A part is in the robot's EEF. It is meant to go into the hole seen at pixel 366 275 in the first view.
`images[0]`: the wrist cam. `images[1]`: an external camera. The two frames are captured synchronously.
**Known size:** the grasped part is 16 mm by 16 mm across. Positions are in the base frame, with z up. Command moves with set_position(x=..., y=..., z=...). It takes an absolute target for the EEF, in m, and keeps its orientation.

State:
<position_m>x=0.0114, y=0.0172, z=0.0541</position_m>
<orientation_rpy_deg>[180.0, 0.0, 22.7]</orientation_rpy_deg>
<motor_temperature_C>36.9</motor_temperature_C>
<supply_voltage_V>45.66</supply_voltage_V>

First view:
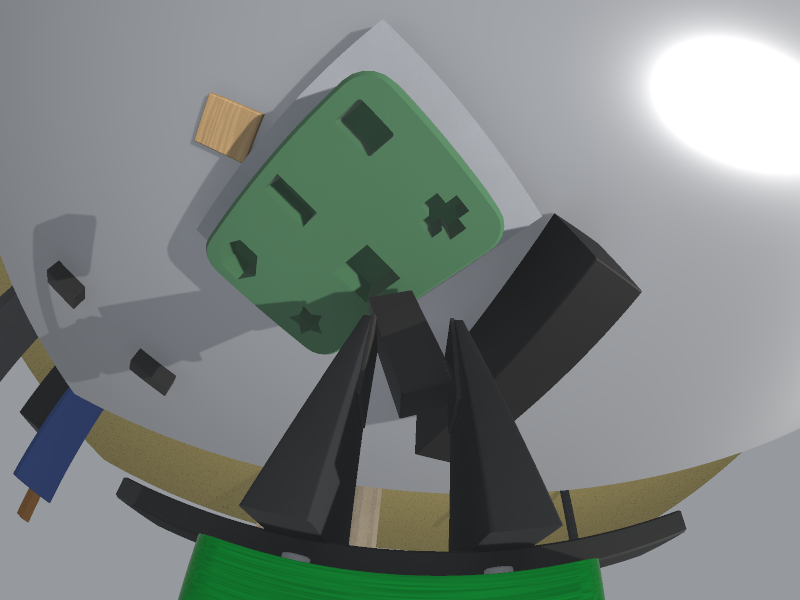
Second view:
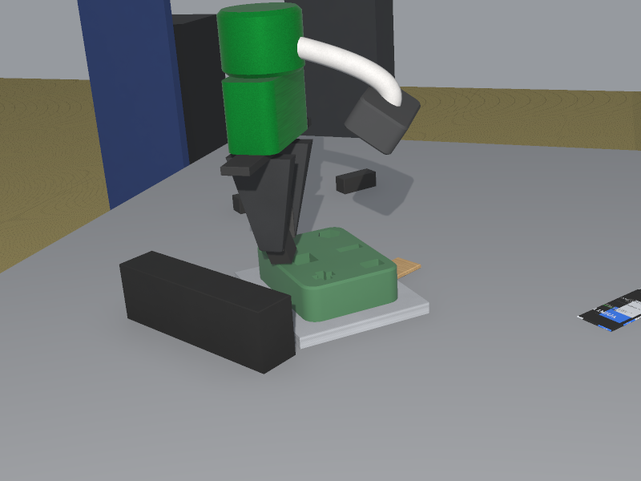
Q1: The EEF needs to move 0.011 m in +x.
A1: set_position(x=0.0224, y=0.0172, z=0.0541)
